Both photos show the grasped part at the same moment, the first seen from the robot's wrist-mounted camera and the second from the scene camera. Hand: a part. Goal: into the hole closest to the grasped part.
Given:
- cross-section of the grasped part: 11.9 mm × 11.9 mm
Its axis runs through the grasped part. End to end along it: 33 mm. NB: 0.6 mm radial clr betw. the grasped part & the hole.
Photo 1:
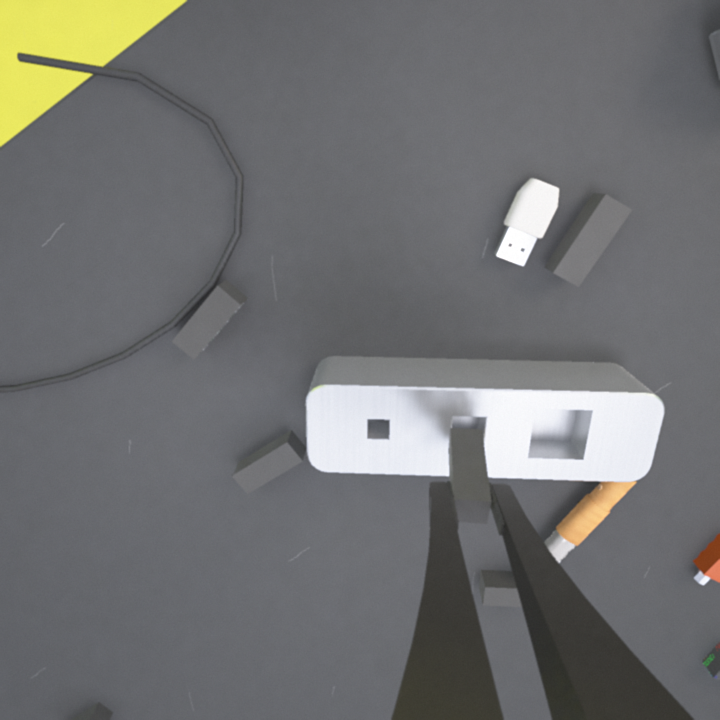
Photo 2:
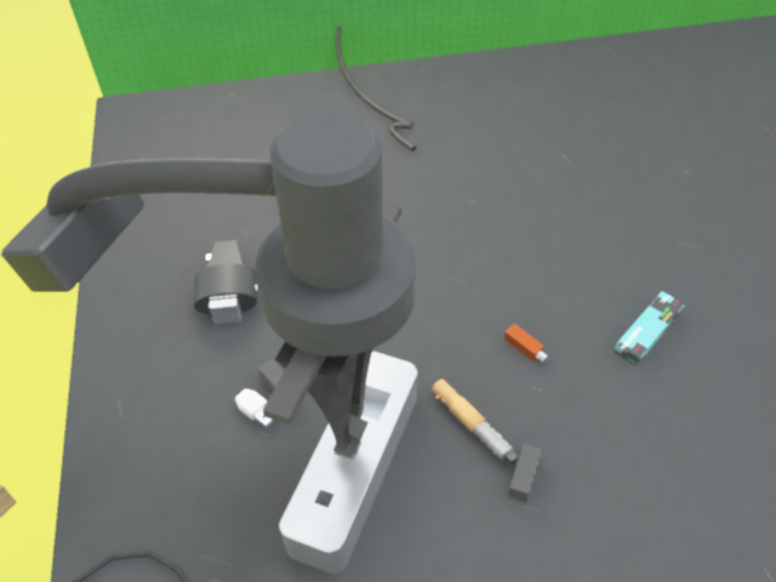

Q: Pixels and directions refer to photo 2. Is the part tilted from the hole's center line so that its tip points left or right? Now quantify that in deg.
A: left, 12.3°

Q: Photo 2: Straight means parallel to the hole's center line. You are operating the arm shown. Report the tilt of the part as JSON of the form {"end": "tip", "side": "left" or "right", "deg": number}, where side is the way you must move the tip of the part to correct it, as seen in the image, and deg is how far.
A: {"end": "tip", "side": "right", "deg": 12.3}

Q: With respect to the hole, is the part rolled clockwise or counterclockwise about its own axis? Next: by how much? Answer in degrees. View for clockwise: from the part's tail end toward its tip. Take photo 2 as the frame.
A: counterclockwise, 1.2°

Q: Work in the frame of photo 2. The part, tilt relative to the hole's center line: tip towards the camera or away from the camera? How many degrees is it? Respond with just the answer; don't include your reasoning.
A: away, 11.2°

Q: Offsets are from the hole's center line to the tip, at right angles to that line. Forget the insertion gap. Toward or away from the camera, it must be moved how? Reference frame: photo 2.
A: Away from the camera
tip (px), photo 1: [464, 439]
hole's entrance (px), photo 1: [468, 431]
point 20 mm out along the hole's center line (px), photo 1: [477, 459]
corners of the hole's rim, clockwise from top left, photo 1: [453, 416], [486, 417], [483, 446], [450, 445]
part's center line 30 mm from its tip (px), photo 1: [470, 504]
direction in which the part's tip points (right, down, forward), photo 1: [0.11, -0.60, 0.80]
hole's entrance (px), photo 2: [347, 448]
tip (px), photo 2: [345, 446]
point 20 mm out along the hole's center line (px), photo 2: [345, 431]
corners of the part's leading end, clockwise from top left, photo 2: [340, 433], [358, 441], [350, 458], [332, 450]
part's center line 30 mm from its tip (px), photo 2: [354, 428]
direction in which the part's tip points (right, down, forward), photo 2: [-0.21, 0.49, 0.84]
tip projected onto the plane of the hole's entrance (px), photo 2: [346, 451]
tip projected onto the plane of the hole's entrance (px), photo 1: [462, 431]
